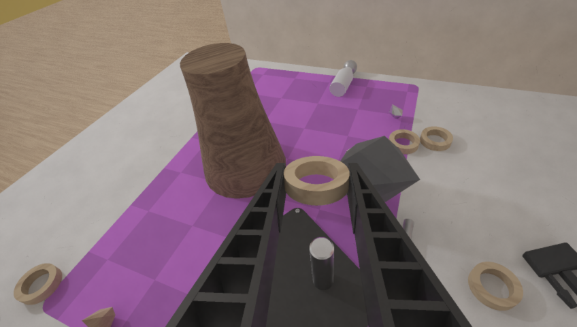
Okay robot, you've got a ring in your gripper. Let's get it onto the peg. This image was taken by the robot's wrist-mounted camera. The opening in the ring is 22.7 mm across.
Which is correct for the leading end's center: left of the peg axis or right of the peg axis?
left
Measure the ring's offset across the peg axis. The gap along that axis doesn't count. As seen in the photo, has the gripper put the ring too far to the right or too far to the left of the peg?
It has put it too far to the left.
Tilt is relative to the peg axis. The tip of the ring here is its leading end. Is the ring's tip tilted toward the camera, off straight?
Yes.
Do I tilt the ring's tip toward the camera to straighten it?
No.
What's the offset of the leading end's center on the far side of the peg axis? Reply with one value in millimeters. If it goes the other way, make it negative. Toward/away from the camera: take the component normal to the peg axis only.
1.8
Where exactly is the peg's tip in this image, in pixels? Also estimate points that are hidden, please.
x=321, y=247
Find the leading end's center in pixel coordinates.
x=316, y=185
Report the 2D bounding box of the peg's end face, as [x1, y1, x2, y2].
[311, 237, 332, 257]
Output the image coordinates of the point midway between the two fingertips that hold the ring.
x=316, y=176
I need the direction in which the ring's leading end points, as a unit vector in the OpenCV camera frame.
[0.05, 0.87, 0.50]
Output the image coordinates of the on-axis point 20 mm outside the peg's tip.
x=321, y=231
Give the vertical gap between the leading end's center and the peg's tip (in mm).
64.3 mm
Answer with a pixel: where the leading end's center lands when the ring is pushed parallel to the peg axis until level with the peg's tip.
x=319, y=244
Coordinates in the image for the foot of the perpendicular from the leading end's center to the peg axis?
x=319, y=188
